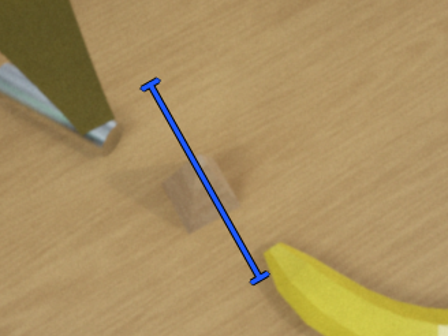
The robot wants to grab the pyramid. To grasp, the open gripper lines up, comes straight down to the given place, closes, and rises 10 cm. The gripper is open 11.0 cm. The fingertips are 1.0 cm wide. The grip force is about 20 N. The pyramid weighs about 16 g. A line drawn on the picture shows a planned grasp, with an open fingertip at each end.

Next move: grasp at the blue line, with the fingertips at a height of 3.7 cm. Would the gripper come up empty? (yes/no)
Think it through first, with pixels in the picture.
Open fingertips: (150, 84) and (259, 278)
Way in: clear.
The fingers overlap it by 2.5 cm from their tips.
Width at the pads: 1.6 cm
Once gripped, the pads press on it about 10° from head-on.
Weight: about 16 g
Center of mass: (200, 187), 0.2 cm horizontally from the middle of where it's gripped
The pads can hold that.
Answer: no
